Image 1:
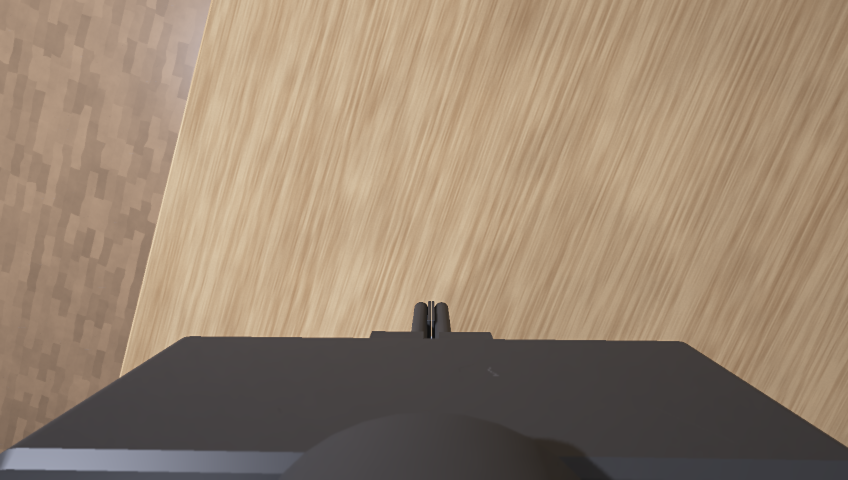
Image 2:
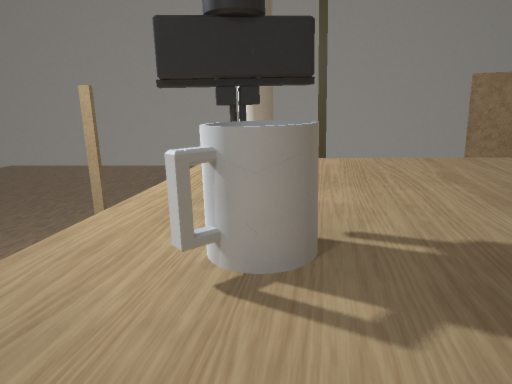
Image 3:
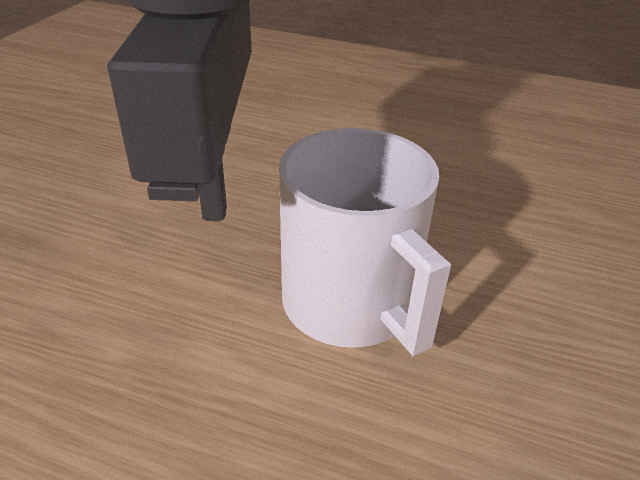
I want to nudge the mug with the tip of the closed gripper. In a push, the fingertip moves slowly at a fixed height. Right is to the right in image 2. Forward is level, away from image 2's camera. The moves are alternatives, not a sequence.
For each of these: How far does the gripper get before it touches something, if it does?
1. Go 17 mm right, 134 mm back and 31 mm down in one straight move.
About 30 mm
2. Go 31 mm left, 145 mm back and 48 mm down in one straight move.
About 34 mm
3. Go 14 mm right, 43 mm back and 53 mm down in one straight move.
About 38 mm
